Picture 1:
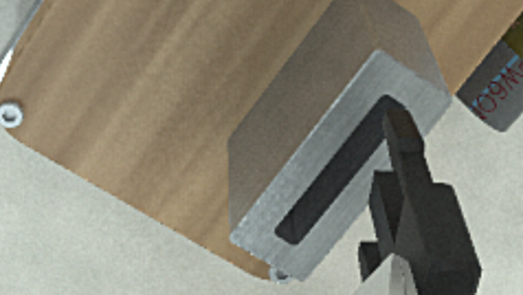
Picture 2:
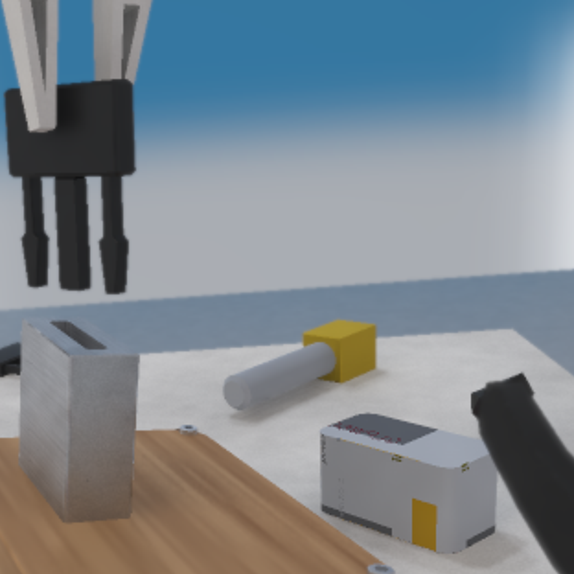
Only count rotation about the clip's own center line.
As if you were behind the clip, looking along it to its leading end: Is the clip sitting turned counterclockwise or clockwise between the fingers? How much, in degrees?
counterclockwise, 29 degrees
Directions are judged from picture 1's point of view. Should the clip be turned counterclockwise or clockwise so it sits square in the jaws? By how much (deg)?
clockwise, 29 degrees
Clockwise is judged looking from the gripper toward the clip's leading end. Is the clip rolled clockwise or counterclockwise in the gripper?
counterclockwise
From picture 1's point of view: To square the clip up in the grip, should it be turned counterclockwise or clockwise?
clockwise
